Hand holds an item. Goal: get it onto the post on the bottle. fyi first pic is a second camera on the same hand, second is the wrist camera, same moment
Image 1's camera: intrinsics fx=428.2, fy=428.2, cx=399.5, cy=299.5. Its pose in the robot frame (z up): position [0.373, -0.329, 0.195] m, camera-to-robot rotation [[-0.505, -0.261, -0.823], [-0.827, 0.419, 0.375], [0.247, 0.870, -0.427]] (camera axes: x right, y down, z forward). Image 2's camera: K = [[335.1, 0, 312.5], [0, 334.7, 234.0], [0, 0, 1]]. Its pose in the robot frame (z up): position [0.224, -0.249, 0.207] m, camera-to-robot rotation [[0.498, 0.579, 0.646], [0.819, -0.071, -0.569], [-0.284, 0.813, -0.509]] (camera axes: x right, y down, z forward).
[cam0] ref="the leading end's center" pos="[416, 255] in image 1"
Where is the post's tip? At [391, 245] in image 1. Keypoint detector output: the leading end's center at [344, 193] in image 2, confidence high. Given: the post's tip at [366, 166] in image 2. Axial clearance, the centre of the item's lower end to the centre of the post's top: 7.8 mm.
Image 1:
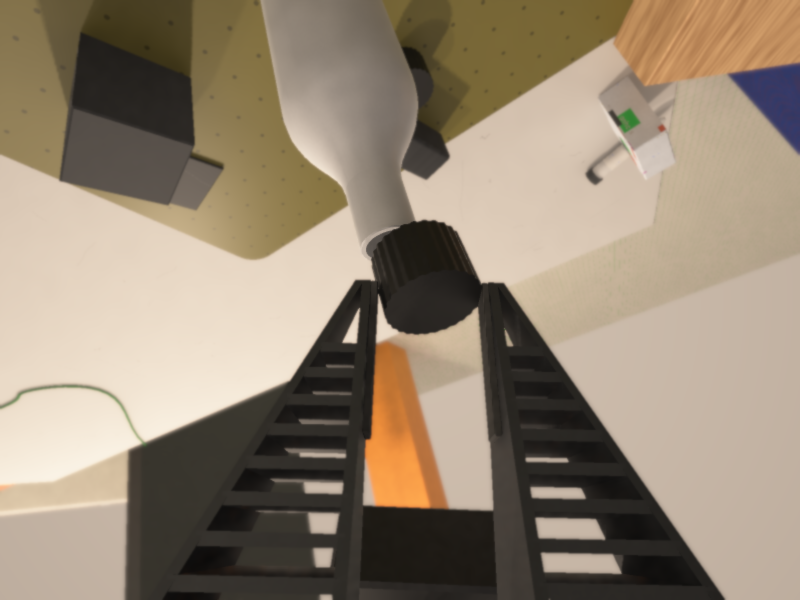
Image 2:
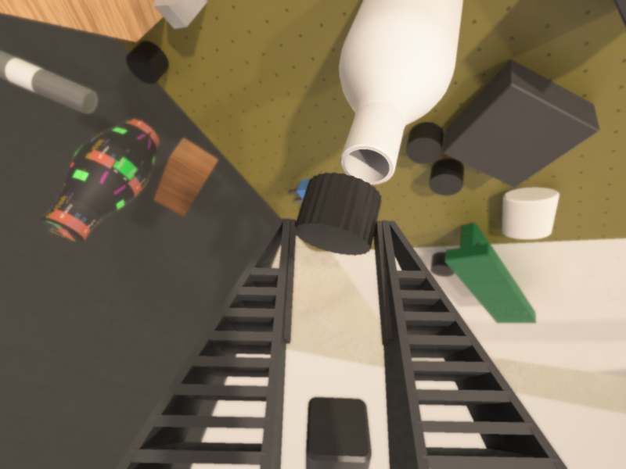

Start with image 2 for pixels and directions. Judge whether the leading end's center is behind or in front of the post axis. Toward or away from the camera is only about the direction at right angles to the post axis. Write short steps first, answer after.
Image 2: leading end at [344, 193], post at [366, 166]
Image 1: leading end at [416, 255], post at [391, 245]
Let g be the gap along the axis, d the offset away from image 2's camera, and s the offset to the right in image 2
s ≈ -4.2 mm
In image 2 it looks 9.4 mm out along the axis: 0.72 g + 0.7 d + 0.02 s = 9.4
In image 1 it looks 4.2 mm out along the axis: 0.84 g - 0.52 d - 0.12 s = 4.2
Solving: g = 7.8 mm, d = 5.5 mm
Answer: behind
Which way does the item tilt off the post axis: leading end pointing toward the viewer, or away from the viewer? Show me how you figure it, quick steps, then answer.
If it were straight, the item would be seen about 51° from end-on
It's seen about 63° from end-on
Its tail end leans 63 - 51 = 12° away from the viewer, so its leading end points toward the viewer
Answer: toward
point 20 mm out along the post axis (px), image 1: [410, 312]
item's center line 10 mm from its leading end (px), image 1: [427, 286]
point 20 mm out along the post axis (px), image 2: [351, 218]
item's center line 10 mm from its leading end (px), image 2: [336, 222]
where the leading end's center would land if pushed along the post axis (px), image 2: [350, 174]
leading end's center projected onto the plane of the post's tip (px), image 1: [408, 230]
